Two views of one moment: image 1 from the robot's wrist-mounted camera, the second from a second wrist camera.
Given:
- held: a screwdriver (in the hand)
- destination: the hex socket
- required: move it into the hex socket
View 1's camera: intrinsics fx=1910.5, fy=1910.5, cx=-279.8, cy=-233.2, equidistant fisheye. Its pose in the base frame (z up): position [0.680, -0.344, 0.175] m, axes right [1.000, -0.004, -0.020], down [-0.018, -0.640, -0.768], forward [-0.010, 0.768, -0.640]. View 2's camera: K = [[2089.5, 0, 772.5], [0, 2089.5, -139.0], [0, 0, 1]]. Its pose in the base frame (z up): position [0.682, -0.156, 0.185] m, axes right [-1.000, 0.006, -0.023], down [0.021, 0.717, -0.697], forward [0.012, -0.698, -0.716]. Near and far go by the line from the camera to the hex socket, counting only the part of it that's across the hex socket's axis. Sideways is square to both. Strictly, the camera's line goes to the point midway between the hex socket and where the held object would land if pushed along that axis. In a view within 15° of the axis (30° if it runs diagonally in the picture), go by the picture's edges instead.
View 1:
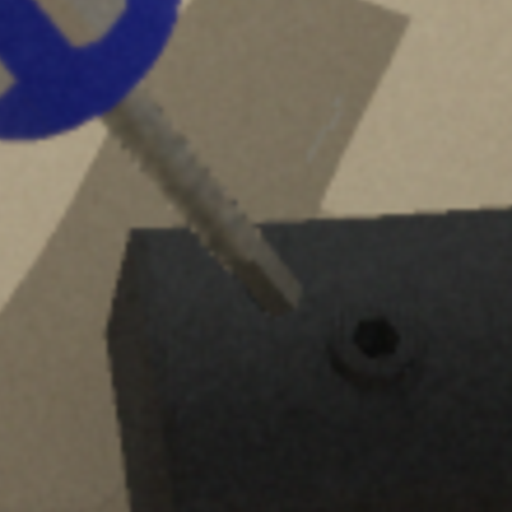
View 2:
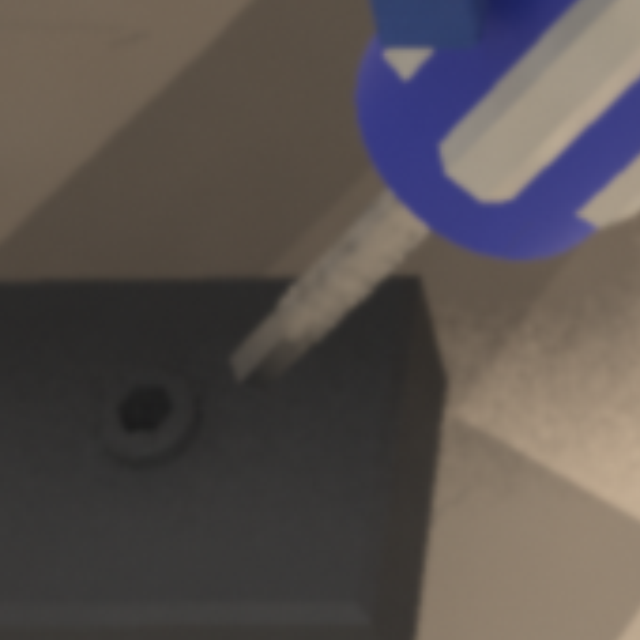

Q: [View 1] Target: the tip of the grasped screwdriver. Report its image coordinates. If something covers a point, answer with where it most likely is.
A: (281, 298)
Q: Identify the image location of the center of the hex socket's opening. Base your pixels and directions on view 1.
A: (376, 338)
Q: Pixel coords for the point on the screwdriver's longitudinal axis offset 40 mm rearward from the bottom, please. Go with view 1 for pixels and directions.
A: (82, 55)
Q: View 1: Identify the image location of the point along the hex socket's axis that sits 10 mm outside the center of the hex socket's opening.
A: (401, 278)
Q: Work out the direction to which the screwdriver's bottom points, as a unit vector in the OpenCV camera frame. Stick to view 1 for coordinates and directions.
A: [0.58, 0.66, 0.48]
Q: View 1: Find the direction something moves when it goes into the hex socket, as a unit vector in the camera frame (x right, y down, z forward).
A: [0.02, 0.77, 0.64]
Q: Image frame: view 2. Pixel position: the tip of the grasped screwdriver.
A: (254, 366)
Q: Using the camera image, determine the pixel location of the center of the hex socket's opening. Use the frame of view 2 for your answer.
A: (144, 408)
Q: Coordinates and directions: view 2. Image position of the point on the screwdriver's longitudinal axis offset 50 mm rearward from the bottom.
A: (535, 80)
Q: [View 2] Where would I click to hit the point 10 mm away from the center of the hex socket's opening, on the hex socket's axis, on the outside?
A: (116, 347)
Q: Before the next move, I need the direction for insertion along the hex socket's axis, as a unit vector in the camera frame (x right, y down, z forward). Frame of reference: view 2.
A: [0.02, 0.70, 0.72]
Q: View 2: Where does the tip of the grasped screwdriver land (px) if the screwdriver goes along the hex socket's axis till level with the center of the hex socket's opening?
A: (271, 411)
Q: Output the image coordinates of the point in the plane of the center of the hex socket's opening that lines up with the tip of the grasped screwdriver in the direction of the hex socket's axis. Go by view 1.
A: (265, 342)
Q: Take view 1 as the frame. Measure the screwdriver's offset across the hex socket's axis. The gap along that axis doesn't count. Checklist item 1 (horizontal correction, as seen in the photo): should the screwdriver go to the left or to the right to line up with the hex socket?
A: Right
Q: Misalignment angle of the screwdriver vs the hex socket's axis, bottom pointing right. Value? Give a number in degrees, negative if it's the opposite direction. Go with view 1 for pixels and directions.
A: 31.1
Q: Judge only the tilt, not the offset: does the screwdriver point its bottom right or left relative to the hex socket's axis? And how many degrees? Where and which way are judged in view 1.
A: Right, 31.1°
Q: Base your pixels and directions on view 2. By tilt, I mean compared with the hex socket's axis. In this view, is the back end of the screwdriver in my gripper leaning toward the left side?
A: No
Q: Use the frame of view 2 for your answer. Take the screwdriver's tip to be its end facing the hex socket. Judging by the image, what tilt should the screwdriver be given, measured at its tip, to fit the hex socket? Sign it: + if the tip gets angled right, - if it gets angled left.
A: 27.7°
